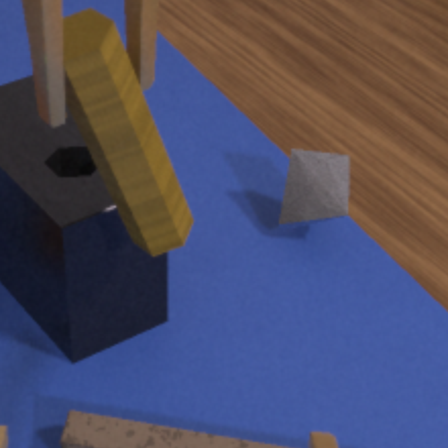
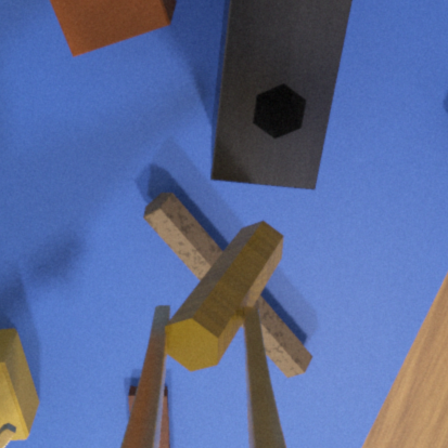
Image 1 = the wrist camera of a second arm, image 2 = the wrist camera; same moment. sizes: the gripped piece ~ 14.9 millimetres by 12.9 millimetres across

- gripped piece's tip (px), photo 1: [163, 231]
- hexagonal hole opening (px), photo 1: [74, 161]
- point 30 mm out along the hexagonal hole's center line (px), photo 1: [67, 51]
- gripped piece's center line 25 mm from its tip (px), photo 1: [129, 154]
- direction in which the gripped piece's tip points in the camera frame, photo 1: [0.29, 0.53, 0.79]
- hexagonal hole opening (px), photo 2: [279, 111]
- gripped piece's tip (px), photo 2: [261, 243]
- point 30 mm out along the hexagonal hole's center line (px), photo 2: [289, 152]
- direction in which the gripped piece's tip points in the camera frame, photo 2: [0.35, -0.46, 0.82]
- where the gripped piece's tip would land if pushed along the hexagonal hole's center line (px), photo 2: [261, 239]
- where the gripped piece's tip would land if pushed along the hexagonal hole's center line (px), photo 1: [163, 239]
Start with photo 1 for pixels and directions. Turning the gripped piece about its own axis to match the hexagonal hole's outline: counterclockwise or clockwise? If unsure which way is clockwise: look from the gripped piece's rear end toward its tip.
clockwise
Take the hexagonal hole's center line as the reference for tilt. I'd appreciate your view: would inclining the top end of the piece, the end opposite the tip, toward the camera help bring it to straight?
No
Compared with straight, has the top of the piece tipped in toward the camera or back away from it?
It has tipped 10 degrees in toward the camera.
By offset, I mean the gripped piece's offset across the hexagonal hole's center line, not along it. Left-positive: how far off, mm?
-20.7 mm
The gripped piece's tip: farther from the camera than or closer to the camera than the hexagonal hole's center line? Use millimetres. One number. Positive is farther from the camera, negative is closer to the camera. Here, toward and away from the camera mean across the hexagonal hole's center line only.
-33.1
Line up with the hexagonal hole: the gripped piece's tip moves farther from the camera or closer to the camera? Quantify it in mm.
33.1 mm farther
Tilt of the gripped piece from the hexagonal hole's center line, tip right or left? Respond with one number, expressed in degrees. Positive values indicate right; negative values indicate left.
17
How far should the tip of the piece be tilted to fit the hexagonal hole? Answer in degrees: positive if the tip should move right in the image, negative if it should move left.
-17°
